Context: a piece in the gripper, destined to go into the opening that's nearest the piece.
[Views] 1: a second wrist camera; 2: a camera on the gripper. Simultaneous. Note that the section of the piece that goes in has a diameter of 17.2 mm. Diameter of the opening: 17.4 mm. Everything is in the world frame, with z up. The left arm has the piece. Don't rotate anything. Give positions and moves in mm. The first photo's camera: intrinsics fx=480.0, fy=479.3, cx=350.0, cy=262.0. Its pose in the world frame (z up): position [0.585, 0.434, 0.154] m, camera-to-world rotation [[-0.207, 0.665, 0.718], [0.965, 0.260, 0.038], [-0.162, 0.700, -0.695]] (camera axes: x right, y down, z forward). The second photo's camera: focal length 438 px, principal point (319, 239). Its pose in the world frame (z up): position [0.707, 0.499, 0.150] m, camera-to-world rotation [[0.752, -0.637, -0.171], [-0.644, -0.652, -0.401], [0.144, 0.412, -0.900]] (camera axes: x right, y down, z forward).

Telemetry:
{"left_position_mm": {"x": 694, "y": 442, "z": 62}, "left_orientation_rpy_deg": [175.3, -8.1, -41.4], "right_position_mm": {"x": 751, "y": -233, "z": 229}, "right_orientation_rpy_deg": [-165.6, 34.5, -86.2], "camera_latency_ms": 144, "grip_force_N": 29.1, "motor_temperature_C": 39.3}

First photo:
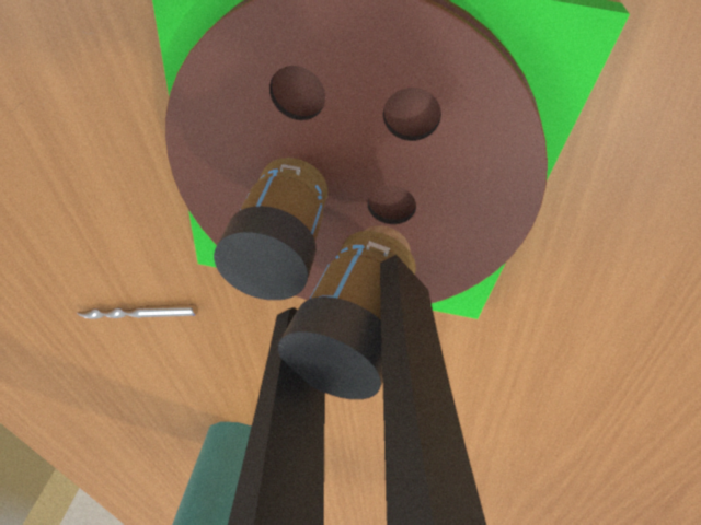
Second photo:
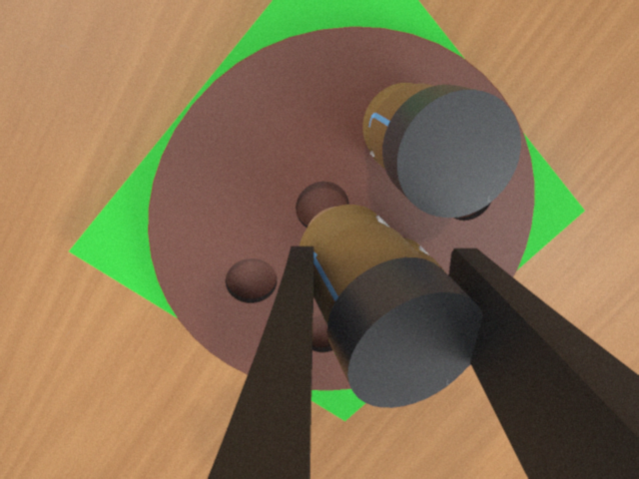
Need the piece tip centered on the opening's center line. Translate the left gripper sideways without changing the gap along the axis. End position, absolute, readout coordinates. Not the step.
{"x": 694, "y": 442, "z": 62}
